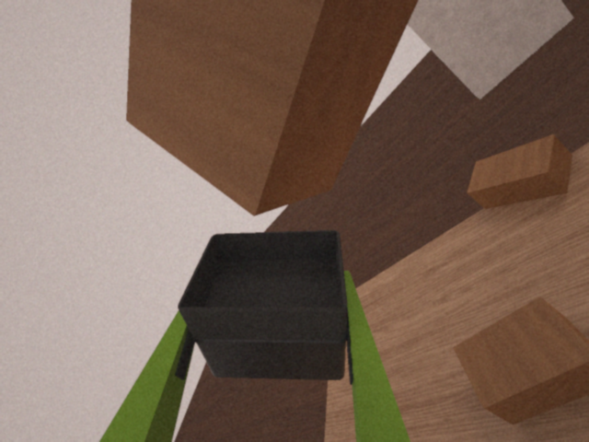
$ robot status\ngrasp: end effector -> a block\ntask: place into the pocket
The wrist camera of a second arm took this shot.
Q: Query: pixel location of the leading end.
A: (234, 159)
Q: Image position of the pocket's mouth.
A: (267, 264)
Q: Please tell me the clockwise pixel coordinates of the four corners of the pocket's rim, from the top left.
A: (214, 234), (336, 231), (343, 307), (179, 307)
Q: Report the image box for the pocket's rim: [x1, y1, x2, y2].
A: [179, 231, 343, 307]
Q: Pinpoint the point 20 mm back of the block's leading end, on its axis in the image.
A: (252, 88)
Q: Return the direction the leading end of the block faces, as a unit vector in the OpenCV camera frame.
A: [-0.33, 0.81, 0.48]
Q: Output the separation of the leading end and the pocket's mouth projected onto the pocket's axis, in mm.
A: 37.5
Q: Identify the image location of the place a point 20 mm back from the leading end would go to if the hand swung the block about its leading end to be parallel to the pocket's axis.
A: (217, 84)
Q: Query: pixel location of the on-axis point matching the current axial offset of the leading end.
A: (247, 166)
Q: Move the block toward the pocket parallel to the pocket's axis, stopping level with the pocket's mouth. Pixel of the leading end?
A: (255, 254)
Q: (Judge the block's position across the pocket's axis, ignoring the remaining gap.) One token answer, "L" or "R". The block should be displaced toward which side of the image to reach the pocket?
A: R
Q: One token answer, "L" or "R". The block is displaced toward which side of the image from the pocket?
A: L
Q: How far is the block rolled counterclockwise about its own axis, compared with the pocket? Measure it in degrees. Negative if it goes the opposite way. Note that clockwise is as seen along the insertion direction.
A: -33
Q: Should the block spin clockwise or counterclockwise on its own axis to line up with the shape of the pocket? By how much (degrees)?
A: 33° counterclockwise
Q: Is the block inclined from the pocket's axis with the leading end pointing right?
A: No
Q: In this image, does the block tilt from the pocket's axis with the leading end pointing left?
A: Yes
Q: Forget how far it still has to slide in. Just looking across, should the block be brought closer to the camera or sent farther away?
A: closer
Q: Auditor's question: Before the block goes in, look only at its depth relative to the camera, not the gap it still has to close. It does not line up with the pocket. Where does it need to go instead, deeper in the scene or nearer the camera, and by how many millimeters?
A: Nearer the camera, 6.8 mm
